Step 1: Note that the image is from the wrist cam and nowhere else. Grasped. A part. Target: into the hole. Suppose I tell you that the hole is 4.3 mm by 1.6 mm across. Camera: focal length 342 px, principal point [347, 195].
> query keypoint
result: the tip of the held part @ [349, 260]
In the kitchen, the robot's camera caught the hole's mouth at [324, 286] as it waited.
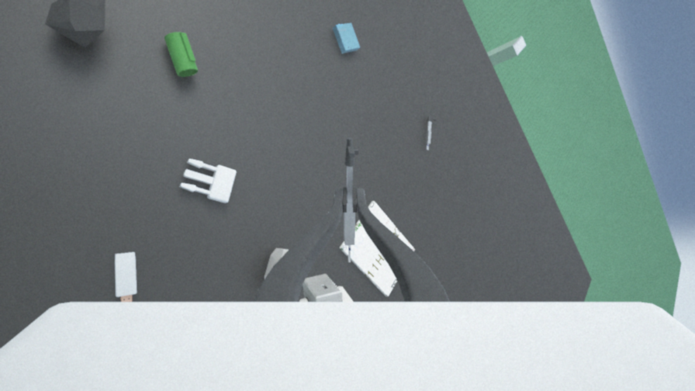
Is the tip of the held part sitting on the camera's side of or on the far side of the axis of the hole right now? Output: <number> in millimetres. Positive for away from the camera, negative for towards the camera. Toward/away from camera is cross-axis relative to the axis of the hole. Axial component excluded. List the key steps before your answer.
Tip at [349, 260], hole at [324, 286]
Gap along the axis ≈ 11.7 mm
Pushed straight in, it lands at [350, 282]
Its miss has a component of 1.9 px away from the camera
Scale that way ≈ 0.92 px/mm
Offset = 1.9 / 0.92 = 2.1 mm
=> 2.1
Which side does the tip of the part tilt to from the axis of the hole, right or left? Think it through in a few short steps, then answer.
Tip at [349, 260]
50 mm back along its center line: [349, 160]
If it were straight, that would be at [343, 156]
The difference has a component of 5.4 px right
At about 2.25 px/mm, that's 5.4 / 2.25 = 2.4 mm
Its rear end leans asin(2.4 / 50) = 3° that way, so its tip points left
=> Left
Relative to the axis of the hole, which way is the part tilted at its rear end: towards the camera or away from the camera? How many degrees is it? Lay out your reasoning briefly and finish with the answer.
If it were straight, the part would be seen about 68° from end-on
It's seen about 58° from end-on
Its rear end leans 68 - 58 = 10° towards the camera, so its tip points away from the camera
=> Towards, 10 deg
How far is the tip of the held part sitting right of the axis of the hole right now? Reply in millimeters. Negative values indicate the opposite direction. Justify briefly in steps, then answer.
Tip at [349, 260], hole at [324, 286]
Gap along the axis ≈ 11.7 mm
Pushed straight in, it lands at [350, 282]
Its miss has a component of 26.4 px right
Scale that way ≈ 2.05 px/mm
Offset = 26.4 / 2.05 = 12.9 mm
=> 12.9
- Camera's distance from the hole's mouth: 17.2 cm
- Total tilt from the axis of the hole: 10 deg
